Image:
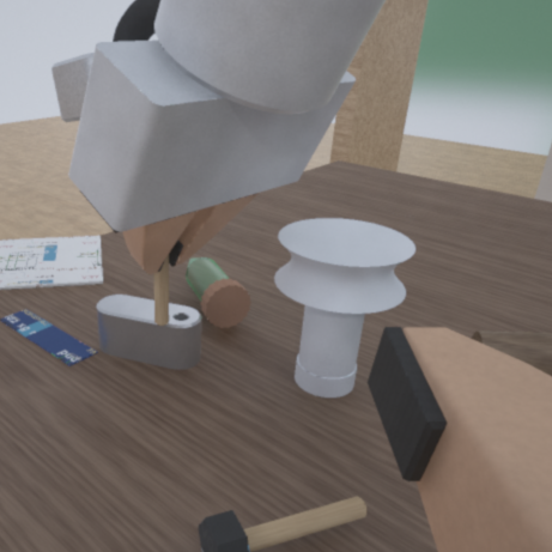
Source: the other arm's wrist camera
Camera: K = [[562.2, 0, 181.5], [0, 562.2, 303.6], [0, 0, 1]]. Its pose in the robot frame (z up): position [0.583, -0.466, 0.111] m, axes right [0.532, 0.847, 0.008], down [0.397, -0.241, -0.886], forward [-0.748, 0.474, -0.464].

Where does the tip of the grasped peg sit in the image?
[161, 322]
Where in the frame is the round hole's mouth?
[181, 316]
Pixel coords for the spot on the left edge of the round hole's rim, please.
[173, 316]
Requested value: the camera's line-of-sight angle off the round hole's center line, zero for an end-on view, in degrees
61 deg
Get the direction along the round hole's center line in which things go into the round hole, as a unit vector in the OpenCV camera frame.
[-0.01, 0.89, 0.46]
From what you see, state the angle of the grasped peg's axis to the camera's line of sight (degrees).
60 deg
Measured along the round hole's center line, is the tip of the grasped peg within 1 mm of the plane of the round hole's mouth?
yes
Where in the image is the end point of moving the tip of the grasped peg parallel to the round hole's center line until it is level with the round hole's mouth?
[161, 323]
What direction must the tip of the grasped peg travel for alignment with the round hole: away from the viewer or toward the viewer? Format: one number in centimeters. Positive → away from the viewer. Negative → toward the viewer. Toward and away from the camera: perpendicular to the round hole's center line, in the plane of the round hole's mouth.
0.68
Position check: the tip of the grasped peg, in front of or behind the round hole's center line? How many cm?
in front, 0.68 cm
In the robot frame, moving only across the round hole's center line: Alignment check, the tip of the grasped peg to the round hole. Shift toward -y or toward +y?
+y
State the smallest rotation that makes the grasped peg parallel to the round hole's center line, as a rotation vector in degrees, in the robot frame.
[0, 0, 0]
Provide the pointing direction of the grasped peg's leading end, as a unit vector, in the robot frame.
[0.00, 0.00, -1.00]
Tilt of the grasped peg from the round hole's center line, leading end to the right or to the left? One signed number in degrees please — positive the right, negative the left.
0
